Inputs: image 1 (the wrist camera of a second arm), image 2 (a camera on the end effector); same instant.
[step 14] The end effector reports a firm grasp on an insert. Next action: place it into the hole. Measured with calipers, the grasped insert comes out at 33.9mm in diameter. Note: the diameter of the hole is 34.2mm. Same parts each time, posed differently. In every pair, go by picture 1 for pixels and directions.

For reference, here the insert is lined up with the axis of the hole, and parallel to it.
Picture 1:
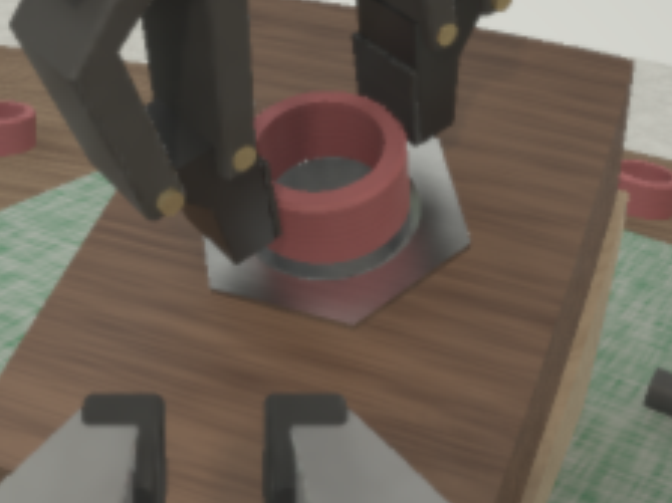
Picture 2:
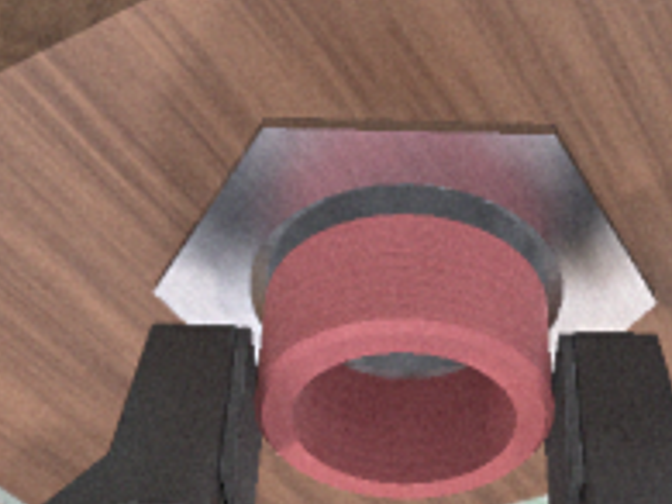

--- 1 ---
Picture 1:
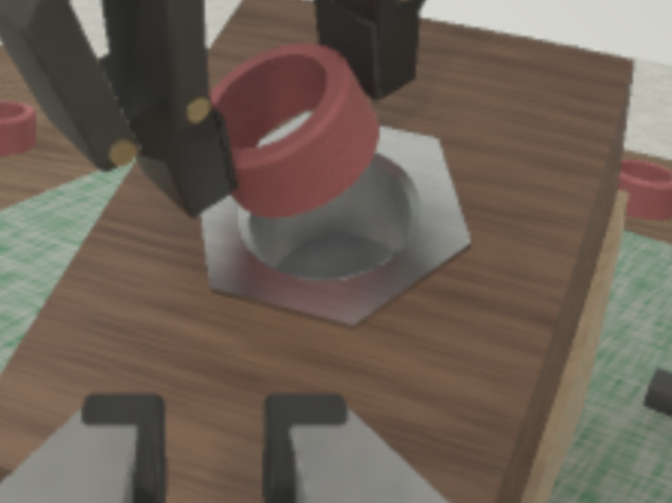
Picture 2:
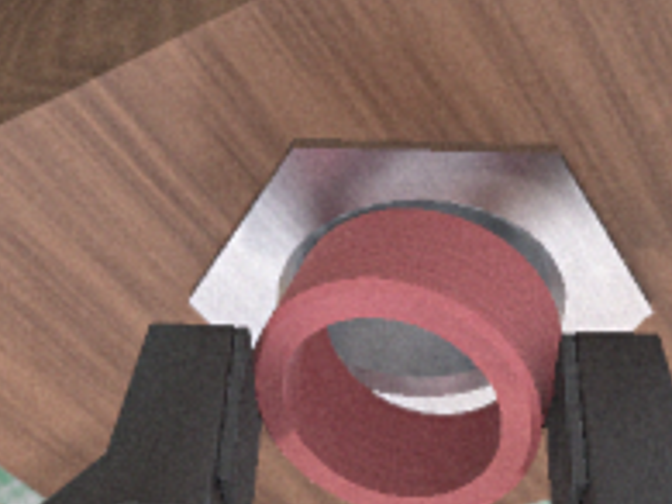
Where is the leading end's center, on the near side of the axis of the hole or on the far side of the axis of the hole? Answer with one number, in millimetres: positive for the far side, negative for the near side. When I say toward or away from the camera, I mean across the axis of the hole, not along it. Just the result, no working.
6.4
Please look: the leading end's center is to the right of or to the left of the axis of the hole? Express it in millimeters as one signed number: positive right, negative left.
-3.7
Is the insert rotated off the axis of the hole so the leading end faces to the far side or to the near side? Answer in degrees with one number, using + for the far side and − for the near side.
-3
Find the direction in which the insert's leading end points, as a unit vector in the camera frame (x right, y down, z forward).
[0.48, 0.51, 0.72]

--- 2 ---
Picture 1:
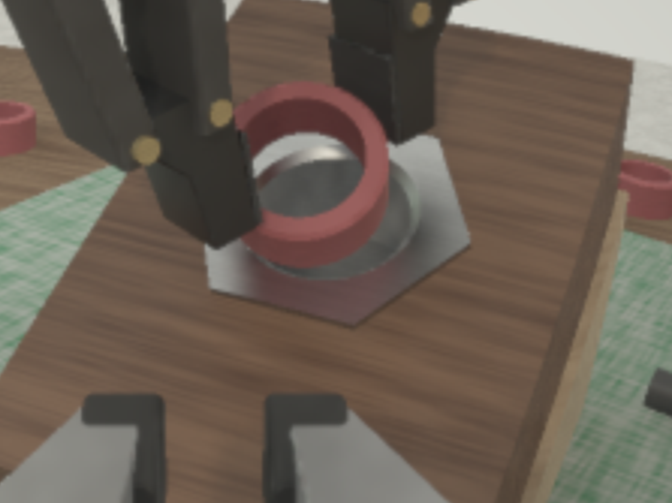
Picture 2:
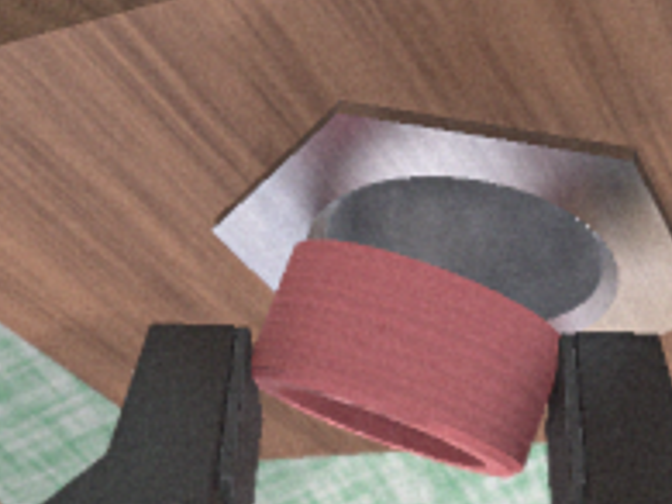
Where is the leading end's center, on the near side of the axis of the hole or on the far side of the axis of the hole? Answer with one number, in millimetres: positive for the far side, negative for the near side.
0.4
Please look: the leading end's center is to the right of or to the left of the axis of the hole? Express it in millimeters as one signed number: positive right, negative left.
-4.2
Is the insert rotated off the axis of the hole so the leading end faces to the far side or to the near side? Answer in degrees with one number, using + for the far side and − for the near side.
20
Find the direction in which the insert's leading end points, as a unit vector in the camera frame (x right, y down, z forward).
[0.15, 0.22, 0.97]
